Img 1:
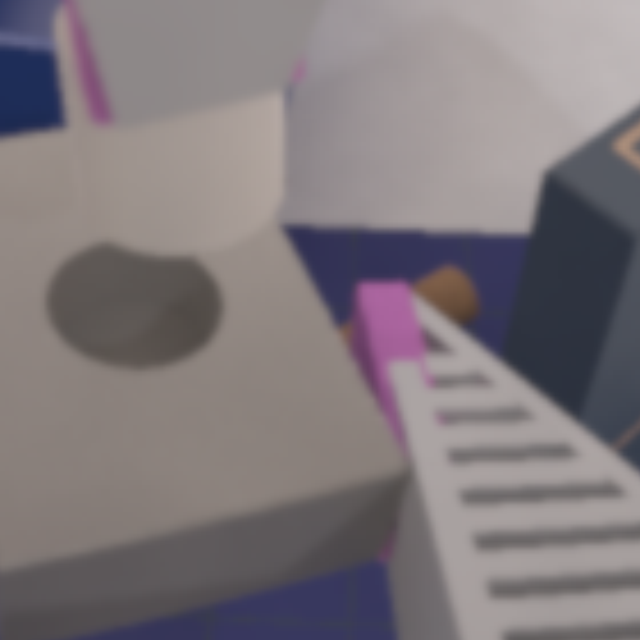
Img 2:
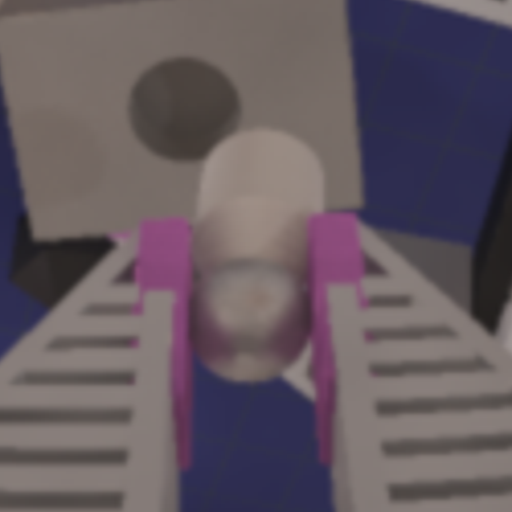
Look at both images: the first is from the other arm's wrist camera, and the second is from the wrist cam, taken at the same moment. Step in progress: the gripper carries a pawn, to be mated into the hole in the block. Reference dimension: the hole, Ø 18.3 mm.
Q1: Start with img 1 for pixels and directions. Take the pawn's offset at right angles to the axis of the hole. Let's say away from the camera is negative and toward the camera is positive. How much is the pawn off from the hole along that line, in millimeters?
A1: +11.8 mm

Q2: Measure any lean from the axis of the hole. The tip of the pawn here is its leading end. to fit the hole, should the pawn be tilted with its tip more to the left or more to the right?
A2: left

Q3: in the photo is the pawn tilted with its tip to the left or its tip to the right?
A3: right

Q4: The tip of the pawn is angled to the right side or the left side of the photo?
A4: It is angled to the right side.

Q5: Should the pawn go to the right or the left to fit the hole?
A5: It should go to the left.
